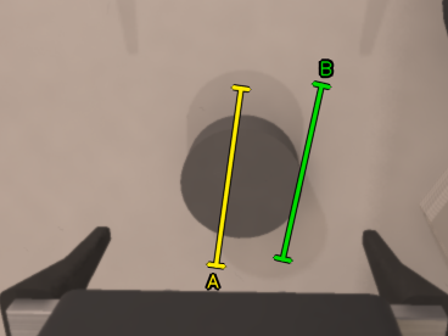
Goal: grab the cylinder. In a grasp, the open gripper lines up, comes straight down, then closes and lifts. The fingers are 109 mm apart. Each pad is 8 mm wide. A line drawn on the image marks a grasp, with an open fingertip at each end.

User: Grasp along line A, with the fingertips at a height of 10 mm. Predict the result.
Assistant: It's held firmly, and lifts cleanly.
